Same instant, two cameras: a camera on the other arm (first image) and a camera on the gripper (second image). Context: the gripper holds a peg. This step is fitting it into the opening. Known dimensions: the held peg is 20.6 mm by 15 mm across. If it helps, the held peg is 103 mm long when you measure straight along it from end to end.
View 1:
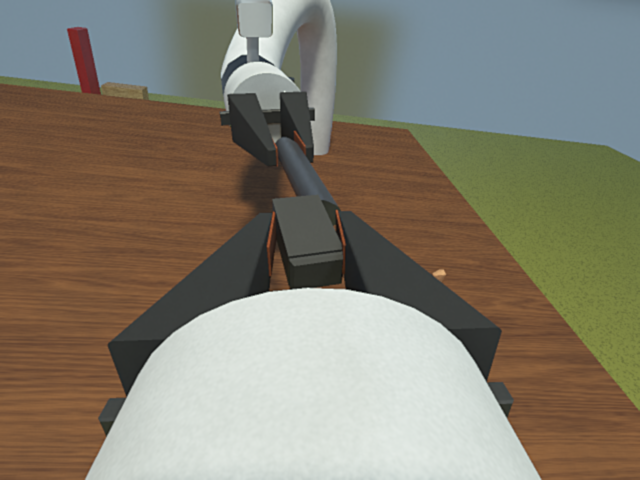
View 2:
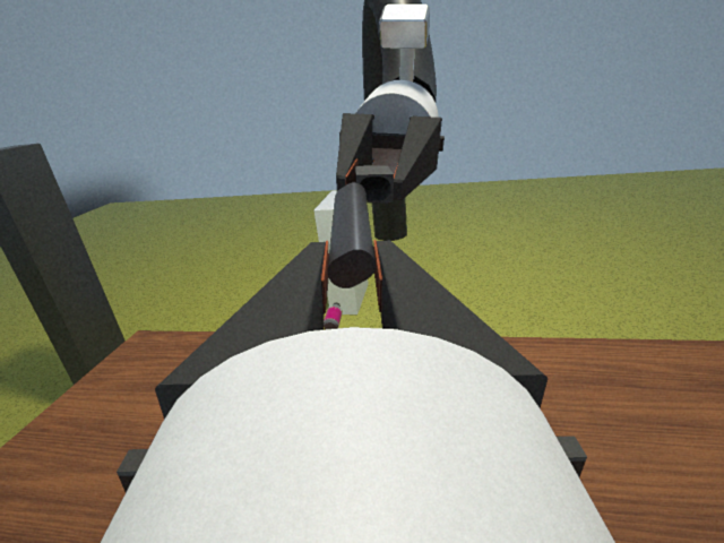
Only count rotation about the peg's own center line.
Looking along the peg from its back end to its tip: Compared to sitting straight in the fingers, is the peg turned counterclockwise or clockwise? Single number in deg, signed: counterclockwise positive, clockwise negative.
+30.7
